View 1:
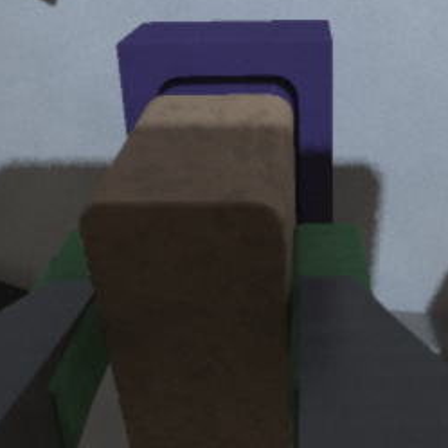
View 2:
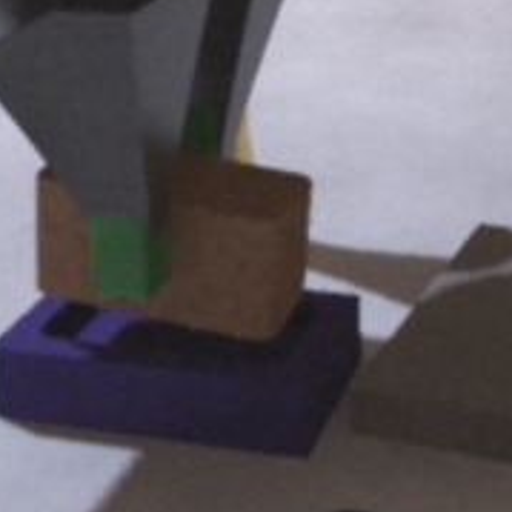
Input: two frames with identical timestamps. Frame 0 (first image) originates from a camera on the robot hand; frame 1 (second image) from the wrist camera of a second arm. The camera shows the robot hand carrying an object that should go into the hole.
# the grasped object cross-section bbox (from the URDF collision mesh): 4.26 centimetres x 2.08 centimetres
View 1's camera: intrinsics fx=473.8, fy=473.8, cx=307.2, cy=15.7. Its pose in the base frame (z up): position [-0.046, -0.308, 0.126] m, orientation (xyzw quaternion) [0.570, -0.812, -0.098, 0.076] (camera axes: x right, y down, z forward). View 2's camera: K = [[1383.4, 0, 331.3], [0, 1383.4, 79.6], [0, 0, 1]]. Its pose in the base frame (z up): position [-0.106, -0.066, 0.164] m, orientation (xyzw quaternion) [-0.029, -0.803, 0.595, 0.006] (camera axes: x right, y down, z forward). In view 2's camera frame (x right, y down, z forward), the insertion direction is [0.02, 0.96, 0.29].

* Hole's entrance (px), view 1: (233, 199)
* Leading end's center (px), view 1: (228, 214)
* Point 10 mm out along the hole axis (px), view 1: (224, 242)
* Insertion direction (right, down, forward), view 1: [-0.01, -0.25, 0.97]
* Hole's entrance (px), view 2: (180, 319)
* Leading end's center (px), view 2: (171, 289)
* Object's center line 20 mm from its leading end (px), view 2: (175, 182)
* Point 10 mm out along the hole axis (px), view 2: (176, 266)
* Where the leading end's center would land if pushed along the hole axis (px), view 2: (173, 319)
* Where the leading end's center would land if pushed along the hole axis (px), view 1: (233, 193)

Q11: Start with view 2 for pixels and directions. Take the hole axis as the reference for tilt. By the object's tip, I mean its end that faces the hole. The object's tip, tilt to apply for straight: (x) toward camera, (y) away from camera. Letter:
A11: x

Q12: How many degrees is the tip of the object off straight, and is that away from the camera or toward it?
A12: 4°, away from the camera

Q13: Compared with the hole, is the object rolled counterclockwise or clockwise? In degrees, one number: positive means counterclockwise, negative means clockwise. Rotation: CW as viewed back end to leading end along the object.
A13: 0

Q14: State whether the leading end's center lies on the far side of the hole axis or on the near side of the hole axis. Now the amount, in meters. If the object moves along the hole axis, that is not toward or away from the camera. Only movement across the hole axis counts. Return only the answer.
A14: Far side, 0.001 m

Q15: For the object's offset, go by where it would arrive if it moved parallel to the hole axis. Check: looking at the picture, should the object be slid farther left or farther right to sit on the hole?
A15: Farther right

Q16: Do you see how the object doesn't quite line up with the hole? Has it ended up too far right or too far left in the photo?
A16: It's ended up too far left.

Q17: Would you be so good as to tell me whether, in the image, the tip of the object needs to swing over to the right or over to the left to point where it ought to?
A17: It needs to swing 5° over to the right.

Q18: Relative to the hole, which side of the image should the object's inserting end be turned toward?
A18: Right
